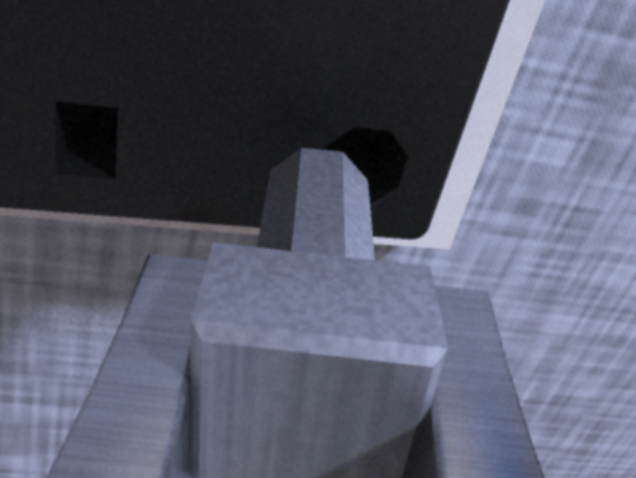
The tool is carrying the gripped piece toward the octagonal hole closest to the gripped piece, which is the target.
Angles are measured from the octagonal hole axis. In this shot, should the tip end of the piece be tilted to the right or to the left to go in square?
It should be tilted to the left.
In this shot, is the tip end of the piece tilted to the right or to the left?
It's tilted to the right.
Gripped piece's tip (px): (316, 192)
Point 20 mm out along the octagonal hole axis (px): (397, 252)
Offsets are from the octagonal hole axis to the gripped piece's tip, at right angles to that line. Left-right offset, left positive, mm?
7 mm
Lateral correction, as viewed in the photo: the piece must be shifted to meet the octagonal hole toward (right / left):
Right
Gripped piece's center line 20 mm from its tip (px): (311, 295)
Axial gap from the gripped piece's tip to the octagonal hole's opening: 11 mm
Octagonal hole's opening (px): (362, 168)
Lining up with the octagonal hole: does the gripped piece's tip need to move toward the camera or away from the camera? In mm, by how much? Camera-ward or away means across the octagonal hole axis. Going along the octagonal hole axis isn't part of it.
6 mm away
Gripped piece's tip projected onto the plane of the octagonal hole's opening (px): (305, 150)
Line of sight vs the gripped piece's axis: 32°
